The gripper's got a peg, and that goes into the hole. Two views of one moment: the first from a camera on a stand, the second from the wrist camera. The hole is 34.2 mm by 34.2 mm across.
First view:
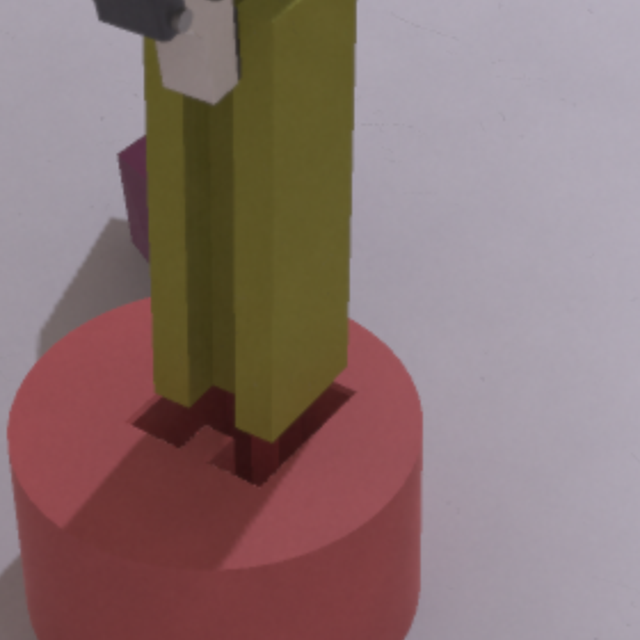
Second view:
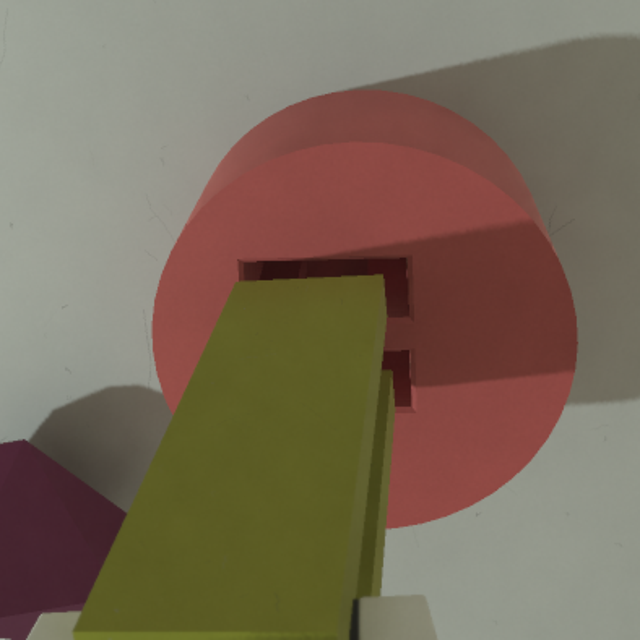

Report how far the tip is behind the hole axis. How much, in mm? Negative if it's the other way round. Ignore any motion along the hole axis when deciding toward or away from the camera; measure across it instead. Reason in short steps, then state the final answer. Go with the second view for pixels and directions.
The second view: tip at (316, 346), hole at (328, 337)
The first view: tip at (251, 379), hole at (241, 407)
Let g be the gap along the axis, d the offset away from the second view's camera, and s the offset to the right in the second view
s ≈ -2.3 mm
In the second view it looks 2.1 mm out along the axis: 0.43 g + 0.9 d + 0.01 s = 2.1
In the first view it looks 5.8 mm out along the axis: 0.74 g + 0.49 d - 0.46 s = 5.8
Solving: g = 7.1 mm, d = -1.0 mm
=> -1.0

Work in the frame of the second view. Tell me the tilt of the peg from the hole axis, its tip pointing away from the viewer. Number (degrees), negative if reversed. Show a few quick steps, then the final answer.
If it were straight, the peg would be seen about 26° from end-on
It's seen about 27° from end-on
Its back end leans 27 - 26 = 1° away from the viewer, so its tip points toward the viewer
=> -1

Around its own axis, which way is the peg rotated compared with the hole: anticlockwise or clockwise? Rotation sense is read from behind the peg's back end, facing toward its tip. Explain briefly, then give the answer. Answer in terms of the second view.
Across its tip, its midline runs from (244, 348) to (389, 343)
Matched to the hole, that would run from (243, 345) to (389, 346)
So it's rolled about 3° anticlockwise
=> anticlockwise
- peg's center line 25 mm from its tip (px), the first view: (250, 287)
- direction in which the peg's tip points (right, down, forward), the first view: [0.03, 0.78, 0.62]
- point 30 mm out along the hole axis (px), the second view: (320, 407)
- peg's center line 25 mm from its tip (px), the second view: (301, 406)
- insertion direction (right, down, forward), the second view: [0.08, -0.28, 0.96]
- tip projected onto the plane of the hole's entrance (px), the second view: (318, 331)
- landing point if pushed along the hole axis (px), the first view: (252, 404)
